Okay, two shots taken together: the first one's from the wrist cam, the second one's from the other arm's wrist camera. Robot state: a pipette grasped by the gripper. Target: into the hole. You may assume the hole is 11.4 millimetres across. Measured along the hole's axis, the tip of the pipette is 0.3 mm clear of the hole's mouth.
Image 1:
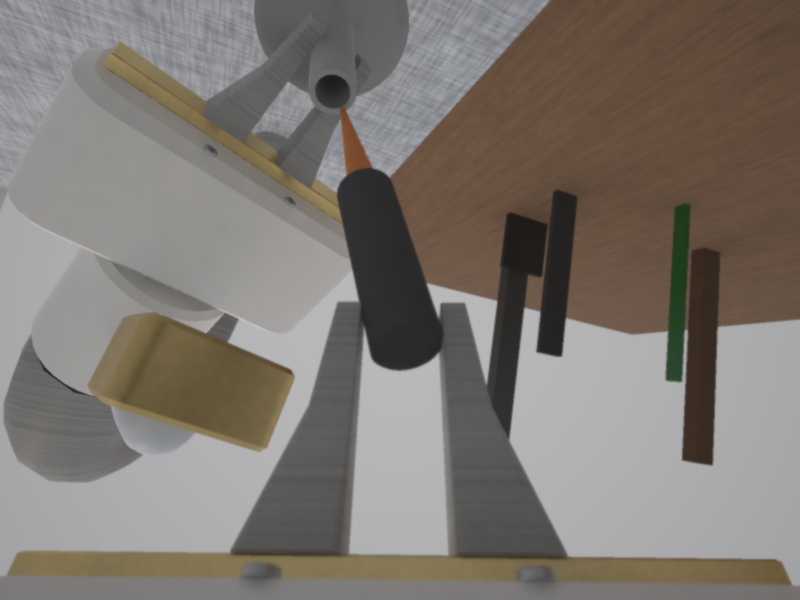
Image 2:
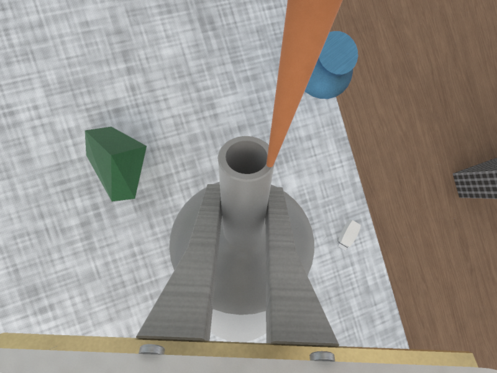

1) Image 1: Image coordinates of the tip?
(342,110)
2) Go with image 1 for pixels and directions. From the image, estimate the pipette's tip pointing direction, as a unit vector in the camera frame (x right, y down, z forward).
[-0.21, -0.73, 0.65]
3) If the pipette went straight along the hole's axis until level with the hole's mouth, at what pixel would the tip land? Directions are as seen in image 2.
(269,165)
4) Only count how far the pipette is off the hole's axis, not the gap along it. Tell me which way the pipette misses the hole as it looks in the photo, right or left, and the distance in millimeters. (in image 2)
Right, 6 millimeters
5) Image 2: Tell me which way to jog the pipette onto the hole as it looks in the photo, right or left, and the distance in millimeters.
Left, 6 millimeters
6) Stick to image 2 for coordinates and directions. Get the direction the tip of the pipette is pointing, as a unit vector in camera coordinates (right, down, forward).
[-0.12, 0.60, 0.79]
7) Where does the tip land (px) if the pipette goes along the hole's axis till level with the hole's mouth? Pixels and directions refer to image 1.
(342,109)
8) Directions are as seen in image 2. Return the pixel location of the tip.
(269,164)
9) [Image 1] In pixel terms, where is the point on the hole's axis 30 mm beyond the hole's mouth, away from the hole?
(332,142)
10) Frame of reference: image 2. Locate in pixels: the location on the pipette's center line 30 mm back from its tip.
(297,60)
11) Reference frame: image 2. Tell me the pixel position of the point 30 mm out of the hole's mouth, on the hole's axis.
(251,59)
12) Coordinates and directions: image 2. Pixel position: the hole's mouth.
(246,156)
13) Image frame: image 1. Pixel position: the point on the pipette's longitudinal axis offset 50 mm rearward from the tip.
(367,200)
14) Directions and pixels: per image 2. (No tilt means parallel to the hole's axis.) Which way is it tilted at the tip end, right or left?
left
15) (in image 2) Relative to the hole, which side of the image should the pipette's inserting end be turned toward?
Right
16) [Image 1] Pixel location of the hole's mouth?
(332,92)
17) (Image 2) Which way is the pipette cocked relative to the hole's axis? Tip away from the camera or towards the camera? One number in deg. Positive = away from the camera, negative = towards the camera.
-5
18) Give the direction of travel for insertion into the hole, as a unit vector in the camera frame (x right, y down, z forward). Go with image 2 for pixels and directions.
[-0.04, 0.54, 0.84]
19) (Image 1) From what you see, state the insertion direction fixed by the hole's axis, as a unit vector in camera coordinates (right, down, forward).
[-0.09, -0.75, 0.66]
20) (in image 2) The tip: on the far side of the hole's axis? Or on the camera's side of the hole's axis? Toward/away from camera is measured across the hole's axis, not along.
Camera's side
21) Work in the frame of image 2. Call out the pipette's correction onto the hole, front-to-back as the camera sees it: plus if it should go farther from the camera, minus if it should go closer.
+2 mm
